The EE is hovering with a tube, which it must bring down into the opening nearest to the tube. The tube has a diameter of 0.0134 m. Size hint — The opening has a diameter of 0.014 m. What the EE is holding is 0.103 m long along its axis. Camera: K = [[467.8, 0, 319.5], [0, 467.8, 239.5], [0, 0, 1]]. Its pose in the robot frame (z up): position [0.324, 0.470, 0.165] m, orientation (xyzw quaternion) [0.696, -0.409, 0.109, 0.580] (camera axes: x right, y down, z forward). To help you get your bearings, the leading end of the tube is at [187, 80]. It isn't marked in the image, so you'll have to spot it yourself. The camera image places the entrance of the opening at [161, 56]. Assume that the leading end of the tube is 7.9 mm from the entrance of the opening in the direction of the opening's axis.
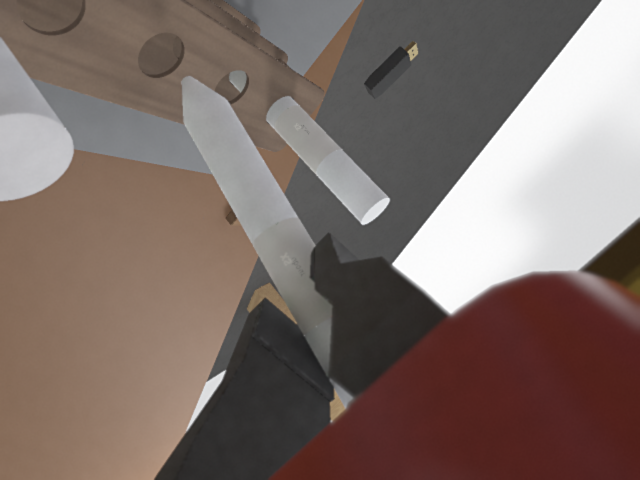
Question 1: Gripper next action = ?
Swing the tube's back end 9 degrees to the right and 3 degrees toward the viewer, pivoting on its tip. Shift the tube 0.8 mm to the left and 4.5 mm toward the viewer. Then guide it straight in.

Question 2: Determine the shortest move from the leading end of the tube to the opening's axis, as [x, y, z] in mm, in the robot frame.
[0.7, 4.5, 0.0]

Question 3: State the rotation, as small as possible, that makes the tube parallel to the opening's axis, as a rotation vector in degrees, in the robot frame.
[0, 10, 0]

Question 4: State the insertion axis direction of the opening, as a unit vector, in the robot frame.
[0.00, 0.00, -1.00]

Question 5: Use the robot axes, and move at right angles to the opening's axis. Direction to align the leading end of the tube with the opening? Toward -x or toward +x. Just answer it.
+x

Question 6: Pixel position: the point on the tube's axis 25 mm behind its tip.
[228, 150]

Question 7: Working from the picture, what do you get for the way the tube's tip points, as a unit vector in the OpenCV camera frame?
[-0.51, -0.83, 0.24]

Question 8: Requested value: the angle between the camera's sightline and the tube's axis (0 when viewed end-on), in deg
52

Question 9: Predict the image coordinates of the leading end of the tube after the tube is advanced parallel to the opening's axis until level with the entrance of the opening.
[172, 63]

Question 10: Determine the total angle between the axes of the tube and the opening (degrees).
10
